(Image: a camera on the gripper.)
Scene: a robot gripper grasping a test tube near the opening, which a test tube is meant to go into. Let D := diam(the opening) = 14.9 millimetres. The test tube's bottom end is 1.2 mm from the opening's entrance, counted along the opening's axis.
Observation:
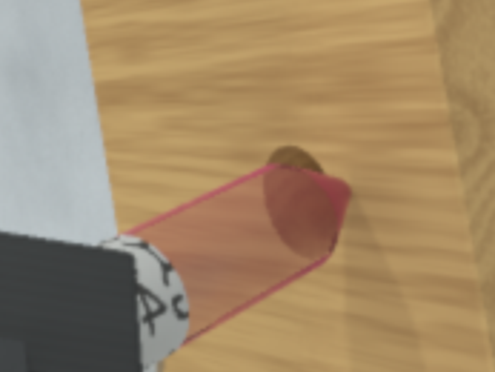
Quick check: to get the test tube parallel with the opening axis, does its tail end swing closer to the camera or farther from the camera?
farther

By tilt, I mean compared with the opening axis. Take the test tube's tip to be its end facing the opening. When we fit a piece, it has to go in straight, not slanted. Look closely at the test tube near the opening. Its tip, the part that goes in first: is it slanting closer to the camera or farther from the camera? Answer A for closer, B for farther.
B

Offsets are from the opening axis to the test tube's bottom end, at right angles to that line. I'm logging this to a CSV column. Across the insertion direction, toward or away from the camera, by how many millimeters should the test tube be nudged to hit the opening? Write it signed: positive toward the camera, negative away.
-10

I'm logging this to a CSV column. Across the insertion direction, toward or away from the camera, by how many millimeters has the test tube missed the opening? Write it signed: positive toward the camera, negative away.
10

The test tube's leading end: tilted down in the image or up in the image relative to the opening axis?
up

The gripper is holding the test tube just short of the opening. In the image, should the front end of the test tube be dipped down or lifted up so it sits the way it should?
down
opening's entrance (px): [298, 202]
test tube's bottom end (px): [339, 190]
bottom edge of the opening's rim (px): [315, 259]
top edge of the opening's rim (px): [282, 146]
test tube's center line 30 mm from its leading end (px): [194, 266]
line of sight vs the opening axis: 54°
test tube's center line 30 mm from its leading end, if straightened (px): [127, 239]
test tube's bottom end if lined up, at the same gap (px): [291, 204]
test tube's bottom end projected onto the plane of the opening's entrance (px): [347, 188]
